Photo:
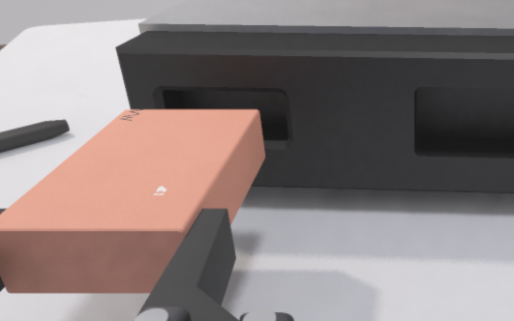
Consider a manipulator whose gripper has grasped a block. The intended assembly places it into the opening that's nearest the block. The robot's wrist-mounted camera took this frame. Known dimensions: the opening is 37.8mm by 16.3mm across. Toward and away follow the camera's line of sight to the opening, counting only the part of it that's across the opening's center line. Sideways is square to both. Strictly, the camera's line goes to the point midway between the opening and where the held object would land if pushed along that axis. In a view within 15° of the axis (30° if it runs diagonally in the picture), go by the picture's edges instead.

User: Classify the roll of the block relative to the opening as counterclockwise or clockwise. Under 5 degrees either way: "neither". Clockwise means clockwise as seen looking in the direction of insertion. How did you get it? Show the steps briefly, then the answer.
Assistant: Across its tip, its midline runs from (130, 134) to (262, 134)
Matched to the opening, that would run from (130, 134) to (262, 134)
So it's rolled about 0°
=> neither
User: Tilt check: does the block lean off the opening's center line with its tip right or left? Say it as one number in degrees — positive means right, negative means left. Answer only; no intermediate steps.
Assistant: -2
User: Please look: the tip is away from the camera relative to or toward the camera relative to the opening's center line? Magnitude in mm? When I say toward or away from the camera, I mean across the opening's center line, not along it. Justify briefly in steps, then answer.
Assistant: Tip at (196, 134), opening at (223, 118)
Gap along the axis ≈ 17.4 mm
Pushed straight in, it lands at (219, 110)
Its miss has a component of 3.3 px toward the camera
Scale that way ≈ 2.84 px/mm
Offset = 3.3 / 2.84 = 1.2 mm
=> toward, 1.2 mm
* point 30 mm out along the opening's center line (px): (182, 164)
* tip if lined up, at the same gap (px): (201, 143)
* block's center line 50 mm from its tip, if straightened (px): (93, 242)
